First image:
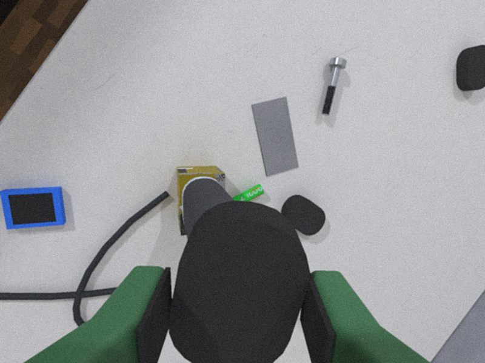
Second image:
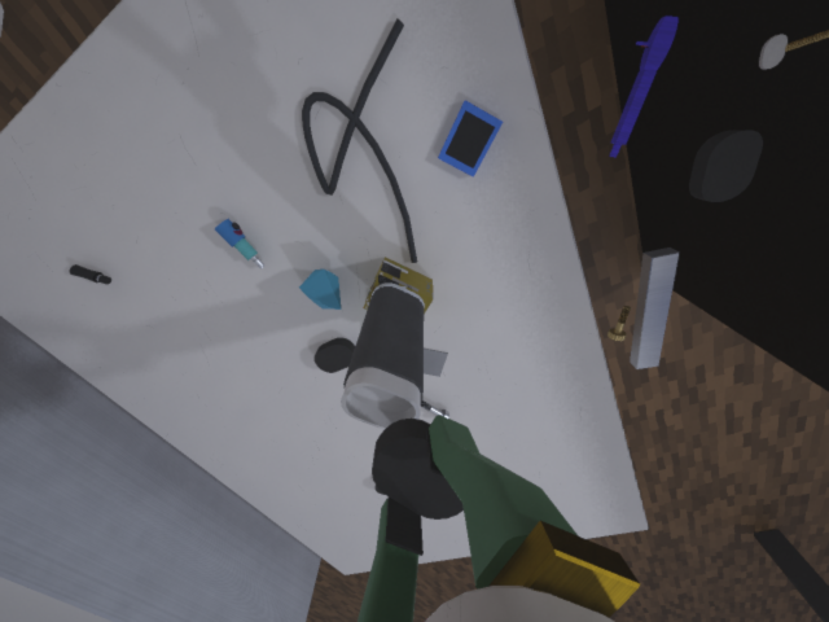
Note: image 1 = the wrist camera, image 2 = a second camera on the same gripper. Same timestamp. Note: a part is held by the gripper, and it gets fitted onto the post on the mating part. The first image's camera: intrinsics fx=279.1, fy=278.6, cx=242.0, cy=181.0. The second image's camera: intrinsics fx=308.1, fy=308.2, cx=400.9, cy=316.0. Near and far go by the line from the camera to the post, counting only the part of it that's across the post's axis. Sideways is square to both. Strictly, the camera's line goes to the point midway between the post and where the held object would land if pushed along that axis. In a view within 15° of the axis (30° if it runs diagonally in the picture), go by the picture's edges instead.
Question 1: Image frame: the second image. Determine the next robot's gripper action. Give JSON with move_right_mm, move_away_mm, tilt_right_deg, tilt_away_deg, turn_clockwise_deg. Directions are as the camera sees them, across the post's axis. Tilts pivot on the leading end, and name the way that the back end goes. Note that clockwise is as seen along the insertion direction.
{"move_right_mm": -22.5, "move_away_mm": -0.3, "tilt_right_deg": -2, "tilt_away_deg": 16, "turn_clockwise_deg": -11}

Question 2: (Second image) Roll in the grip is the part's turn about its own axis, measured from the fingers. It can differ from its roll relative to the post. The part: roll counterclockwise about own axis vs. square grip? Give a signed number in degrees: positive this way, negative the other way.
-11

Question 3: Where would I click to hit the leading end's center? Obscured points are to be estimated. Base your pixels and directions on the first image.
(237, 273)

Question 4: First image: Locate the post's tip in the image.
(240, 285)

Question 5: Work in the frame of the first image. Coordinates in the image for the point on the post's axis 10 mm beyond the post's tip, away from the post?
(247, 300)

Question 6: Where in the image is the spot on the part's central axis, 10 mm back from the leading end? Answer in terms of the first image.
(237, 295)

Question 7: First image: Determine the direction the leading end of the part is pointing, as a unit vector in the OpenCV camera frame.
[0.00, -0.27, 0.96]

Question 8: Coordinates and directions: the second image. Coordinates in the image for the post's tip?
(380, 408)

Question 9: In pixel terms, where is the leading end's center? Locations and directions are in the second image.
(423, 457)

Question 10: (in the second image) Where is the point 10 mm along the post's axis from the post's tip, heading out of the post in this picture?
(378, 424)

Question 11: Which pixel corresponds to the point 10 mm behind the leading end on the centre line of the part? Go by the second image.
(424, 474)

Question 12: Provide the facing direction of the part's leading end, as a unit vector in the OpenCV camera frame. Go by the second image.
[0.01, -0.27, 0.96]

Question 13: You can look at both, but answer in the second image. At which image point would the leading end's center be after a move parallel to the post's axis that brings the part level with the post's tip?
(423, 413)

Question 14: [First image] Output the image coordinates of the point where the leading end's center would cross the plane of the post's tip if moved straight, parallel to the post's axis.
(220, 238)
